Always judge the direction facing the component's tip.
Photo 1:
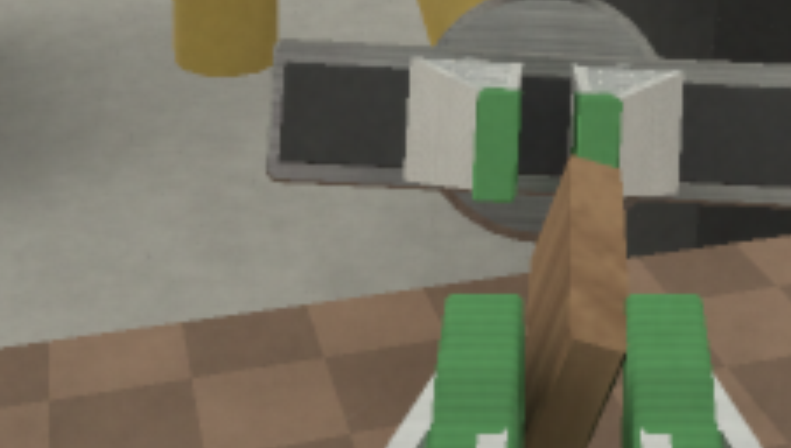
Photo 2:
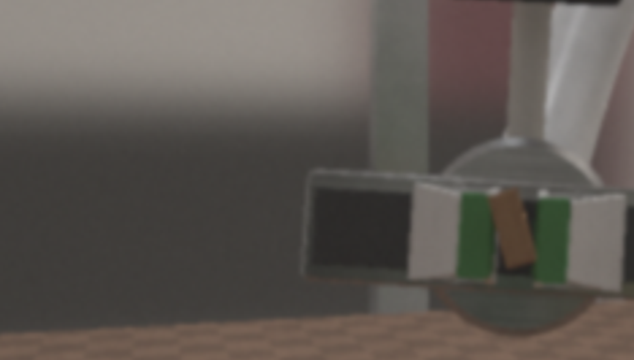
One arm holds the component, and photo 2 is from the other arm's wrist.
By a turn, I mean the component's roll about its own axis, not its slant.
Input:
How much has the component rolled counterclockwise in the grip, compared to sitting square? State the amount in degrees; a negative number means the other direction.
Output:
+19
